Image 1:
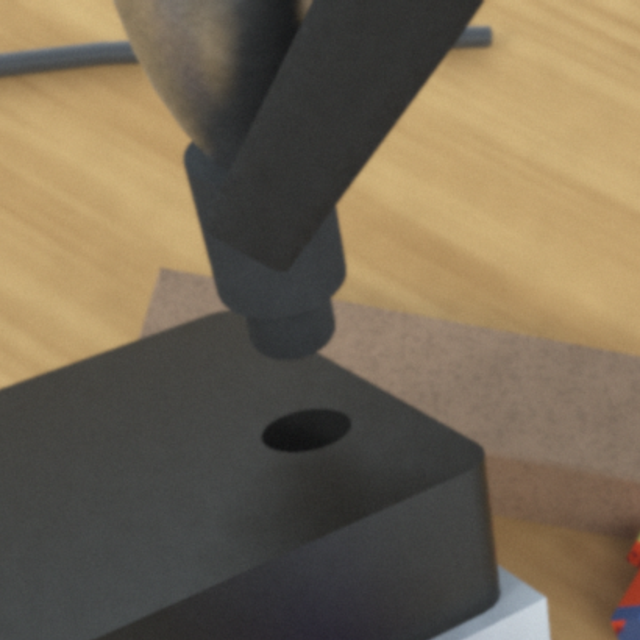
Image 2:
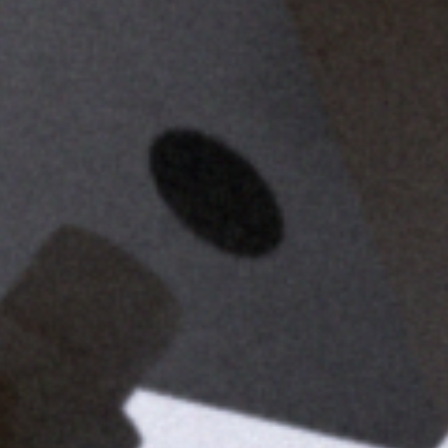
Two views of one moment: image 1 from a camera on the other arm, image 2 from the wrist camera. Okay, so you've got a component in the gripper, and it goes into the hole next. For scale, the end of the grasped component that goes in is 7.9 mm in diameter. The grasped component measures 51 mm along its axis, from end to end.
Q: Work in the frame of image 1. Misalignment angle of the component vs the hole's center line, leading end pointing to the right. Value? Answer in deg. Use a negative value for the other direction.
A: 1

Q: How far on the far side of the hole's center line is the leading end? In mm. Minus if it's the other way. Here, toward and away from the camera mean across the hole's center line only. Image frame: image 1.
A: 2.7

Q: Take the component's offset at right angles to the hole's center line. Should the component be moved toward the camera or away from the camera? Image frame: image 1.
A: toward the camera

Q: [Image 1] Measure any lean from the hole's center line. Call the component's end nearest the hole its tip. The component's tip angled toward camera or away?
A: away

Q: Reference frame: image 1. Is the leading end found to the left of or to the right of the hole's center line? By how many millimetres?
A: right, 0.5 mm
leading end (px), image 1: (293, 333)
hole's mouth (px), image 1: (306, 430)
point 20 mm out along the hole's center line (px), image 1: (267, 224)
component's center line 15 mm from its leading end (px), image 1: (263, 192)
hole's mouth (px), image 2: (215, 194)
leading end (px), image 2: (121, 275)
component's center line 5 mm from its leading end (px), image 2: (61, 355)
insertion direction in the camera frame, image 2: [0.62, -0.70, 0.35]
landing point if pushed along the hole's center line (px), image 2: (223, 163)
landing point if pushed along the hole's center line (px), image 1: (309, 416)

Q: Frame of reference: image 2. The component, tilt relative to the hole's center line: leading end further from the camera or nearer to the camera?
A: nearer

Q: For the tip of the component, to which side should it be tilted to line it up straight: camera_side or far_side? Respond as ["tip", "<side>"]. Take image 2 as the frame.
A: ["tip", "far_side"]

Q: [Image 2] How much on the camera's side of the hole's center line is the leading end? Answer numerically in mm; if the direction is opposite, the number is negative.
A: 2.6

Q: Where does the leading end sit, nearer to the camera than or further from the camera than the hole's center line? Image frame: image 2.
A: nearer
